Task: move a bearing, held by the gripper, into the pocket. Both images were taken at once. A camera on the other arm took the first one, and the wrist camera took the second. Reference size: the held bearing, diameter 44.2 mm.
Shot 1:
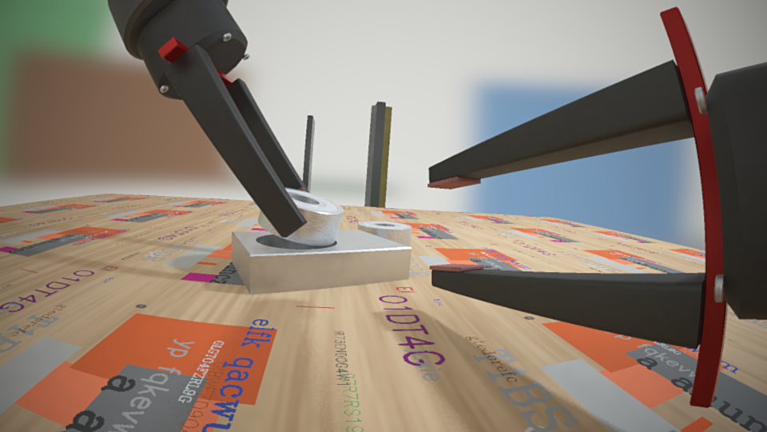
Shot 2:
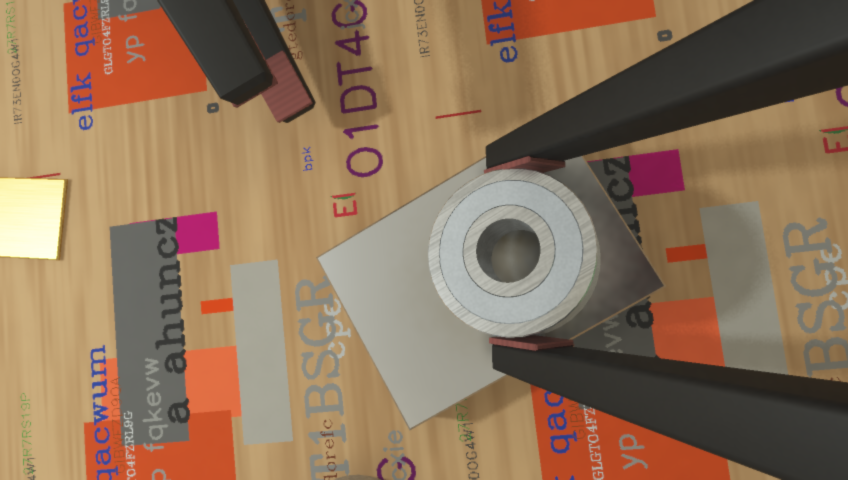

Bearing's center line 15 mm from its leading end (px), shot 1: (303, 203)
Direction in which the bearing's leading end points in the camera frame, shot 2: [0.36, 0.16, 0.92]
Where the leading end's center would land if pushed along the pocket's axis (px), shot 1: (296, 239)
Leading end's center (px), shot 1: (296, 229)
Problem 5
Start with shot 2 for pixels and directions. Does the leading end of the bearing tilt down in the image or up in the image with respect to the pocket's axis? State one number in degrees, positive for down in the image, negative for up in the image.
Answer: 5
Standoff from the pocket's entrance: 5.8 mm
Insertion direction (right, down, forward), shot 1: [-0.07, 0.99, 0.10]
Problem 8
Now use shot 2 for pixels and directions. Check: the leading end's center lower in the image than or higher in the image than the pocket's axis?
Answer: Lower
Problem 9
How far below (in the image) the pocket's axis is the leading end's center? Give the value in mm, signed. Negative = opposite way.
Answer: 3.6
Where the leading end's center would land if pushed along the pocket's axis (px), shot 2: (518, 259)
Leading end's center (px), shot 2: (519, 258)
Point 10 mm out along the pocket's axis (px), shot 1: (297, 222)
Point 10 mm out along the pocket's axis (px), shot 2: (517, 245)
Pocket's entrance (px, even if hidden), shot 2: (515, 247)
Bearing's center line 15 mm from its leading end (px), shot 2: (509, 251)
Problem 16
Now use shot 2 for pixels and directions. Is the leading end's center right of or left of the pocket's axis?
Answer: Right
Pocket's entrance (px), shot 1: (296, 240)
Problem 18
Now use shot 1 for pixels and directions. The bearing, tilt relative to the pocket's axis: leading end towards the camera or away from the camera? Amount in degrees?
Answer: Away, 8°
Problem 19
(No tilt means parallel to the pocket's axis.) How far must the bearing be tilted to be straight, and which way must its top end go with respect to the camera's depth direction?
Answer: 8 degrees, top end away from the camera
